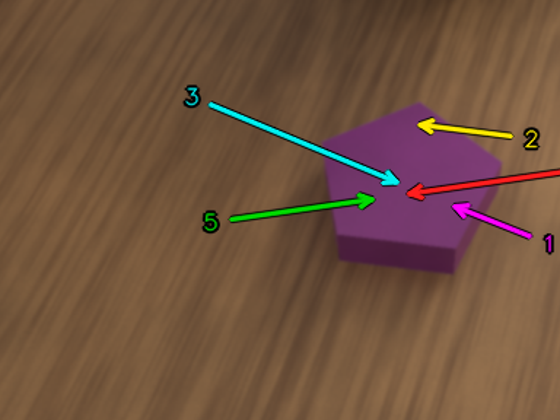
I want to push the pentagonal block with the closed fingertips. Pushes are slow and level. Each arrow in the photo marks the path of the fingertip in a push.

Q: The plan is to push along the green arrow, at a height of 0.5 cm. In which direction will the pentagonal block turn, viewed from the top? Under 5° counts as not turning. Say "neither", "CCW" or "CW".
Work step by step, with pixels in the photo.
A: The push goes from (231, 219) to (371, 199).
In the photo, it goes mostly right.
The center of mass is at (407, 189). Projected to the push's height, it's at (407, 194).
The push's line passes through the center of mass.
Pushing right, through the center of mass, slides it with almost no turn.
Answer: neither
